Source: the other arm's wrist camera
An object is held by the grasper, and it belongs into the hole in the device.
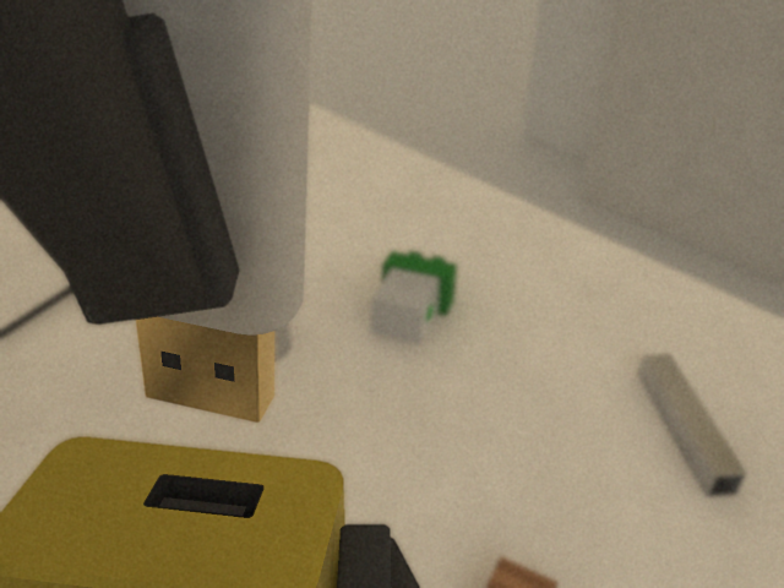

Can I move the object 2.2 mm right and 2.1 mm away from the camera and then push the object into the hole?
No. That move goes the wrong way. Swing the object's tail end 4° left and 4° away from the camera, pivoting on its tip. Roll it 4° counterclockwise, as seen from its tail end. Shift the object 2.2 mm left and 2.1 mm away from the camera. Then guide it straight in.
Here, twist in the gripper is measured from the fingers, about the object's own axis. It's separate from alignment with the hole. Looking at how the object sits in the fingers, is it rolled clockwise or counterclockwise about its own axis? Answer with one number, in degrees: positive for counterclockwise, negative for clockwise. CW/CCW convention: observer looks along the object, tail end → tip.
-15
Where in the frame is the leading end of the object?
(210, 397)
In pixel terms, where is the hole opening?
(204, 495)
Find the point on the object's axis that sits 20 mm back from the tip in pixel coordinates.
(199, 218)
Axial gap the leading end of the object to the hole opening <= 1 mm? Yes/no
no
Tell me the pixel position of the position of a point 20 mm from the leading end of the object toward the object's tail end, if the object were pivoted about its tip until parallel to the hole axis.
(182, 212)
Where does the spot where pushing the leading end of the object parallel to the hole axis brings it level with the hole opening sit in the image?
(227, 504)
